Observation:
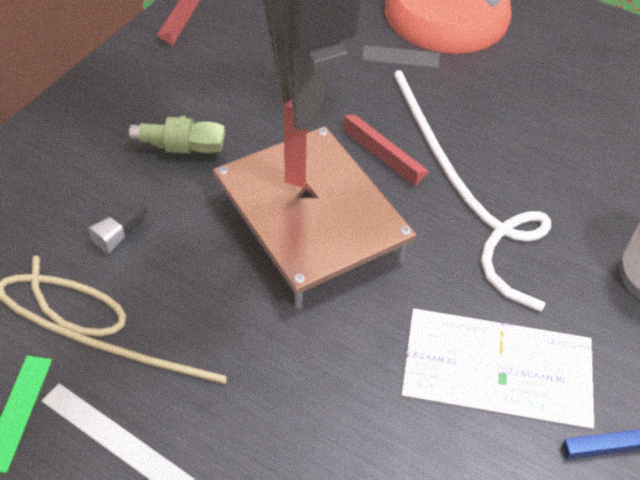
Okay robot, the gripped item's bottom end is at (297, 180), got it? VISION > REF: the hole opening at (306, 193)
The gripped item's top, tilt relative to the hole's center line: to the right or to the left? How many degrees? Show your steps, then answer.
Tip at (297, 180)
50 mm back along its center line: (297, 136)
If it were straight, that would be at (298, 129)
The difference has a component of 0.8 px to the left
At about 1.51 px/mm, that's 0.8 / 1.51 = 0.5 mm
Its top leans asin(0.5 / 50) = 1° that way, so its tip points to the right
So: Left, 1 deg
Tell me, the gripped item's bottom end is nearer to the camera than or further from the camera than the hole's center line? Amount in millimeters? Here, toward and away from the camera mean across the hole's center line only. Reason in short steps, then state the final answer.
Tip at (297, 180), hole at (306, 193)
Gap along the axis ≈ 11.1 mm
Pushed straight in, it lands at (296, 191)
Its miss has a component of 1.4 px further from the camera
Scale that way ≈ 1.03 px/mm
Offset = 1.4 / 1.03 = 1.4 mm
So: Further, 1.4 mm
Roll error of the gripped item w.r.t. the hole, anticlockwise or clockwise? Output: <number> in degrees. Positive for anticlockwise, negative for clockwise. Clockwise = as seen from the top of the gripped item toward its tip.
-19
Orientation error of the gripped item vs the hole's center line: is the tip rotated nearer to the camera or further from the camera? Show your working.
Tip at (297, 180)
50 mm back along its center line: (297, 136)
If it were straight, that would be at (298, 129)
The difference has a component of 6.3 px nearer to the camera
At about 1.05 px/mm, that's 6.3 / 1.05 = 6.0 mm
Its top leans asin(6.0 / 50) = 7° that way, so its tip points further from the camera
So: Further
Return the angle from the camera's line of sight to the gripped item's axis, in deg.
36 deg
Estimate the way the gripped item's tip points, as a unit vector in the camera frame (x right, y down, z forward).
[-0.03, 0.53, 0.85]
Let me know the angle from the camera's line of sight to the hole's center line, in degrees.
42 deg
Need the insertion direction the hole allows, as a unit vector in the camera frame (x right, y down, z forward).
[-0.04, 0.63, 0.78]
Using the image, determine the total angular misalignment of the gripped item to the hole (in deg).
7 deg
